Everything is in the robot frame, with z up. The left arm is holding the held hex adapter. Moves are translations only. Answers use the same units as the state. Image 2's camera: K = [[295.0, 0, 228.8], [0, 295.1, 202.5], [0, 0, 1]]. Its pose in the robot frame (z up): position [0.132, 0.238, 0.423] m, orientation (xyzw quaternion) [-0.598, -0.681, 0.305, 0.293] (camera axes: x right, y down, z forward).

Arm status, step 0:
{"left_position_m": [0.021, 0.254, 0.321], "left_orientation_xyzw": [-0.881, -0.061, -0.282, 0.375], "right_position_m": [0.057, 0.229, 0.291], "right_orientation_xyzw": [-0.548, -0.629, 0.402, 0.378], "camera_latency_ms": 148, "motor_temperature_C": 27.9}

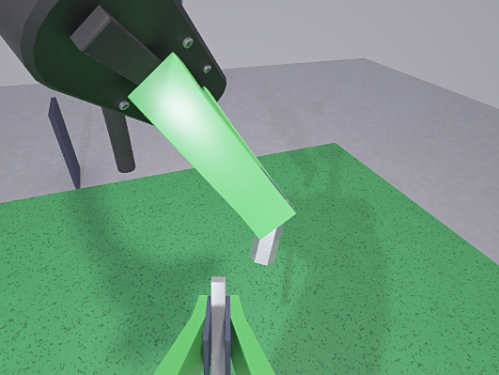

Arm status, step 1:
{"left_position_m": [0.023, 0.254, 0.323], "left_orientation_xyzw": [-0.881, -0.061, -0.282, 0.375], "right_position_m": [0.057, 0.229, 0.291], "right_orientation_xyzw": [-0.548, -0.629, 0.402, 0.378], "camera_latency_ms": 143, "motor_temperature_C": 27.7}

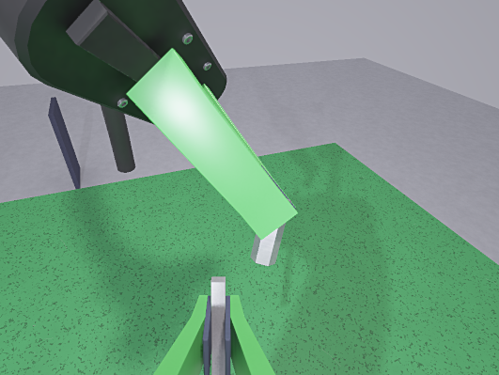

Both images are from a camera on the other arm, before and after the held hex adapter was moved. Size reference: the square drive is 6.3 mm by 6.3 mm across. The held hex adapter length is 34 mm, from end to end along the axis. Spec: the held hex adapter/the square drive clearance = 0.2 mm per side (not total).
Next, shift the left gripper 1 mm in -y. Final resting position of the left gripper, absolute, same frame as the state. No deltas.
[0.023, 0.253, 0.323]
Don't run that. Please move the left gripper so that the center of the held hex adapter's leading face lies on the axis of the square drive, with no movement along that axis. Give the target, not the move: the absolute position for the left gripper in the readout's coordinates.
[0.042, 0.234, 0.333]
